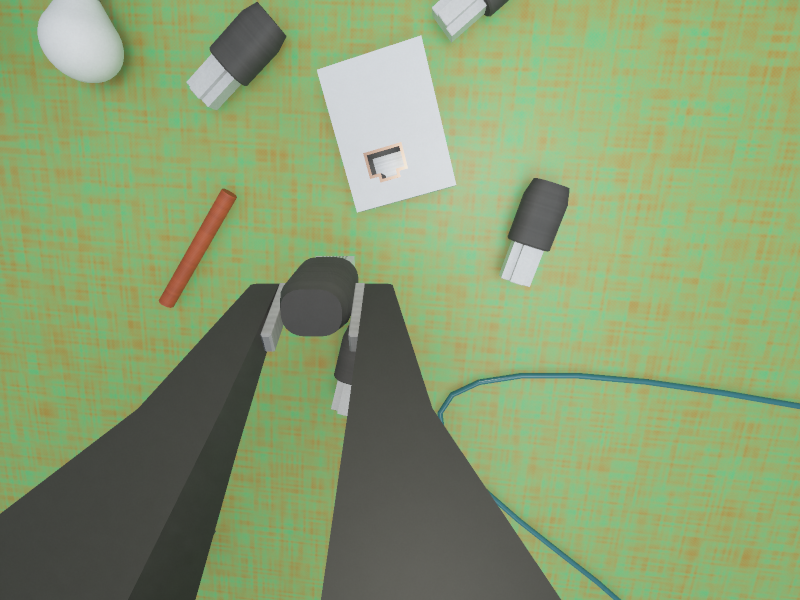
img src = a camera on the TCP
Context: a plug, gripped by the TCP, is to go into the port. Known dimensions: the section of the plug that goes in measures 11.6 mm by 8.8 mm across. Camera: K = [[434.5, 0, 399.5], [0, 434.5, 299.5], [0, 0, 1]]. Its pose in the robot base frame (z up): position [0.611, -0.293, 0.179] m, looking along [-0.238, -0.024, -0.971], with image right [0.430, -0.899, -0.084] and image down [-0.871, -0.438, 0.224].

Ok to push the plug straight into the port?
Not yet. Tilt the plug's rear end 5° left and 7° up in the image, pivoting on its tip. Turn it 15° counterclockwise, as seen from its rear end. Shift the plug 11.4 mm right and 33.4 mm up in the image. Then push it straight in.
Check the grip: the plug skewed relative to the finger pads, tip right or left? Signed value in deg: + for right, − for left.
0
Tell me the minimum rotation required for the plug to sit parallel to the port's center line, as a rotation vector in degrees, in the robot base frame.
[-7, 4, 0]
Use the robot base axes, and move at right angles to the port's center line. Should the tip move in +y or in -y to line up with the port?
+y
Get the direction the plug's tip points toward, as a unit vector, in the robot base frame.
[0.07, 0.13, -0.99]
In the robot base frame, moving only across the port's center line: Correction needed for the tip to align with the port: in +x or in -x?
+x
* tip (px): (335, 266)
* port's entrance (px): (385, 160)
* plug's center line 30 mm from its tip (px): (318, 299)
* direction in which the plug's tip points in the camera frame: [0.00, -0.34, 0.94]
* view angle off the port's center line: 8°
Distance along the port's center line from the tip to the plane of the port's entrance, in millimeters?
Unclear when looking along the axis: roughly 21 to 39 mm. A look from the side would settle it.
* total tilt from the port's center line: 8°
